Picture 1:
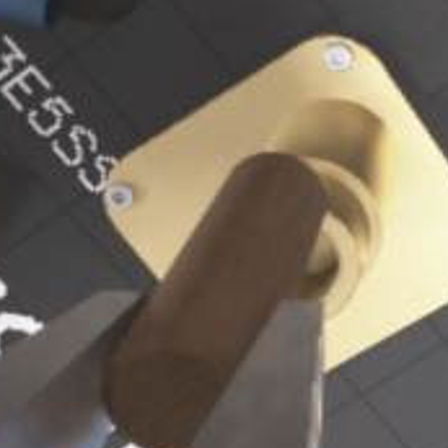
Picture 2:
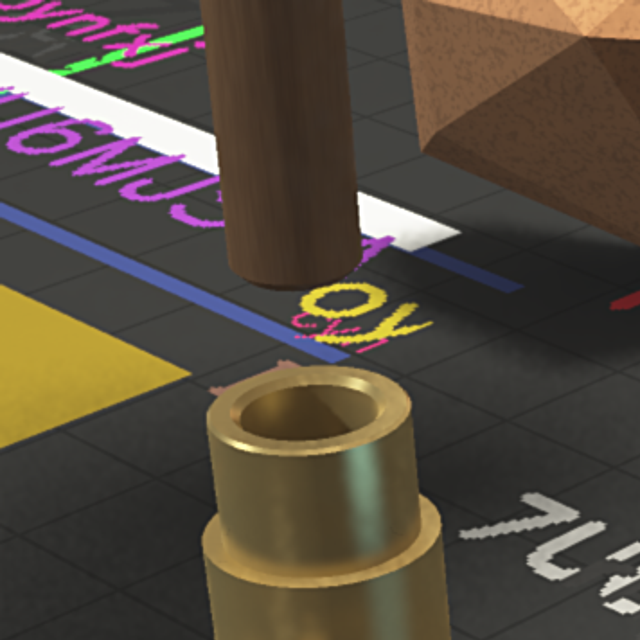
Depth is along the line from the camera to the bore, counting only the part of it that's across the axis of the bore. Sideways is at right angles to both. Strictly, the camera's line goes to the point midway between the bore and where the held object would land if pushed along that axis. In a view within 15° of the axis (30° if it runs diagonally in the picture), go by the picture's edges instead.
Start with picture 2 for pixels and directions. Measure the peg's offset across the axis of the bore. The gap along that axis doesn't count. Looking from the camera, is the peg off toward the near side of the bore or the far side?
Far side

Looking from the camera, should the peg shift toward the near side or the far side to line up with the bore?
Near side

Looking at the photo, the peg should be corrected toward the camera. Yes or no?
Yes
